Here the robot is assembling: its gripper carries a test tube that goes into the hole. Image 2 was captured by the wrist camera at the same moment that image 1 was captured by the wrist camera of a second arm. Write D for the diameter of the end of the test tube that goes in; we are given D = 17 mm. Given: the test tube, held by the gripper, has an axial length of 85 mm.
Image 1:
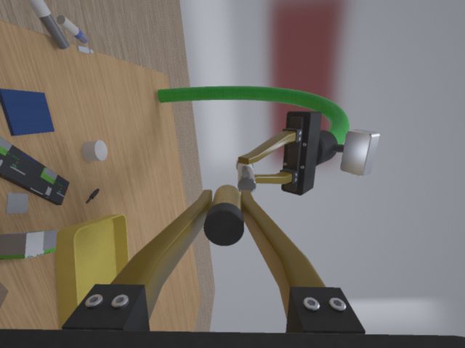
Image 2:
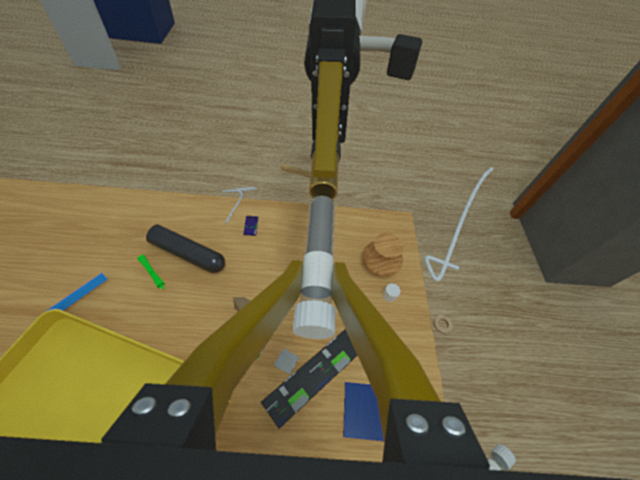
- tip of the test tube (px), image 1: (246, 186)
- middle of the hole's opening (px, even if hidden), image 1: (227, 196)
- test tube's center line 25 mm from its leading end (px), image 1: (246, 178)
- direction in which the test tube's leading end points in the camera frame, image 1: [-0.02, 0.28, -0.96]
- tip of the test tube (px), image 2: (322, 204)
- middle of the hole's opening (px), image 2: (323, 192)
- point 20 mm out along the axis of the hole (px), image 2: (321, 213)
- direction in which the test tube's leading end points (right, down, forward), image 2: [0.06, -0.83, 0.56]
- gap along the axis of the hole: 25 mm
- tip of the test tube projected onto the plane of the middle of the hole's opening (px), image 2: (324, 176)
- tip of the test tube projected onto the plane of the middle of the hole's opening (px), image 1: (248, 196)
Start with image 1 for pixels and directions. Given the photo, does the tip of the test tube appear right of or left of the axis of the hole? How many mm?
16 mm right
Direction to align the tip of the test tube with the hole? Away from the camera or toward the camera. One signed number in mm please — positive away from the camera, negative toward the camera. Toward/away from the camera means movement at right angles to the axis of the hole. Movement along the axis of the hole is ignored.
0
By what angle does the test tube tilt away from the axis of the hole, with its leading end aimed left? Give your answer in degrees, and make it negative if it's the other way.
0
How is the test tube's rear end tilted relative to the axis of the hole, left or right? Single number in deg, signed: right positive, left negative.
0
